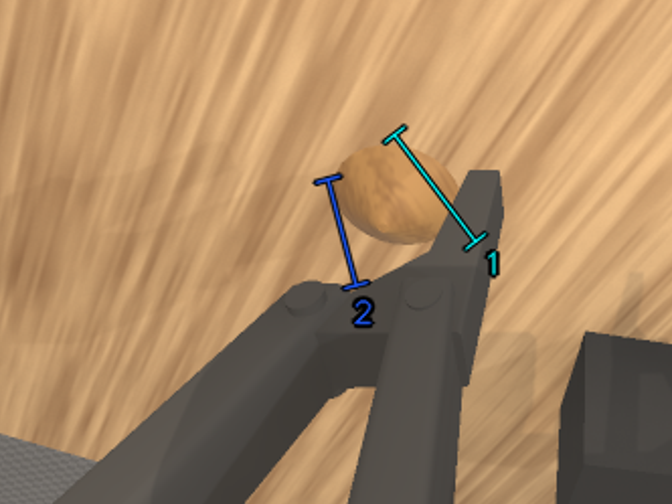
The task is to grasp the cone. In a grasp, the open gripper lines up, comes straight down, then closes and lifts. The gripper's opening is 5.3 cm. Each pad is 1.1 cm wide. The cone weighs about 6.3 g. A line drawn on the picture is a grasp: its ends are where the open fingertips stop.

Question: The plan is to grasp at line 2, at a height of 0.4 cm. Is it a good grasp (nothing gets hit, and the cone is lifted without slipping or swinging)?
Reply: No
